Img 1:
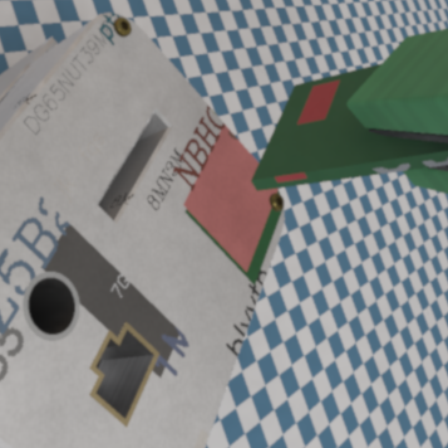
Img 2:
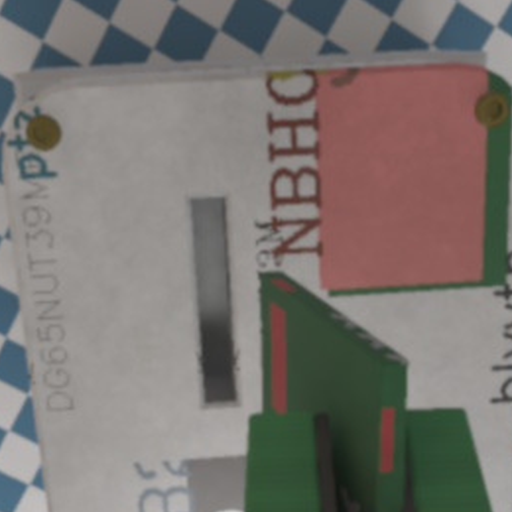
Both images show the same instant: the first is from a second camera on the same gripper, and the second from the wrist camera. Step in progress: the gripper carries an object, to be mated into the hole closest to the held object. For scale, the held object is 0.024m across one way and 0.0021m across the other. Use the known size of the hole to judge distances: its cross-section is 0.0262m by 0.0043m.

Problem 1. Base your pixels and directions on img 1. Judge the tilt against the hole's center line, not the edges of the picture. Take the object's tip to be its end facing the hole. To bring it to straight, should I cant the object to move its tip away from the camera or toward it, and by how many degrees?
Tip away from the camera, 5°
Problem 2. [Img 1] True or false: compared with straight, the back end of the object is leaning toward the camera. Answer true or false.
false
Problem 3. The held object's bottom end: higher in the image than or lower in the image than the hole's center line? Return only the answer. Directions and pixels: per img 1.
lower
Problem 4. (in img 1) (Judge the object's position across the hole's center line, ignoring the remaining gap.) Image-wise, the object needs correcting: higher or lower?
Higher
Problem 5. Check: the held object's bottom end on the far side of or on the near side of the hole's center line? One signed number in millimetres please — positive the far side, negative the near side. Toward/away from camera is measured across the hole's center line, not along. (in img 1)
1
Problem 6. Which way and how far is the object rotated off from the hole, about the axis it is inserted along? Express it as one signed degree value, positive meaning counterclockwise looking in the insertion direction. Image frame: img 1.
-2°
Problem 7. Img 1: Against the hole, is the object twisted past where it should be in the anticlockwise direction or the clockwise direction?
clockwise
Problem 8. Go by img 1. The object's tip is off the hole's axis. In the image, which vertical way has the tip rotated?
Up
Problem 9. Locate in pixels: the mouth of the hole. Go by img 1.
[137, 162]
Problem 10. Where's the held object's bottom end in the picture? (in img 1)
[276, 134]
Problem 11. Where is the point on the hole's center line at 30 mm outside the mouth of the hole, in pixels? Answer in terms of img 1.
[258, 110]
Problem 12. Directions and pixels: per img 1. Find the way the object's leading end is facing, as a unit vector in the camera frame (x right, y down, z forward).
[-0.74, 0.17, 0.65]
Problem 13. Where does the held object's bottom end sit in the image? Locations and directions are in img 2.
[271, 391]
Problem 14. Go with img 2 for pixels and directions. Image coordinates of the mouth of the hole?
[214, 304]
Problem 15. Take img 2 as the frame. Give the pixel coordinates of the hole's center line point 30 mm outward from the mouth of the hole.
[226, 375]
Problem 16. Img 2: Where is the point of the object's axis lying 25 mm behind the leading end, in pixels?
[357, 487]
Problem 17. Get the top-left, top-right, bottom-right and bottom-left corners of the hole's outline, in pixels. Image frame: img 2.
[190, 198], [225, 196], [237, 402], [204, 405]
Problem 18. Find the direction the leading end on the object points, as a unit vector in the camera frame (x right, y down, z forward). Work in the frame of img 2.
[-0.26, -0.35, 0.90]
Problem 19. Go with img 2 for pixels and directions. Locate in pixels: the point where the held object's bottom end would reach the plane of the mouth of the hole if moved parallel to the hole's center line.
[249, 315]
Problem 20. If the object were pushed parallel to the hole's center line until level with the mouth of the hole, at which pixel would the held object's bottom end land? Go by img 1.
[148, 183]
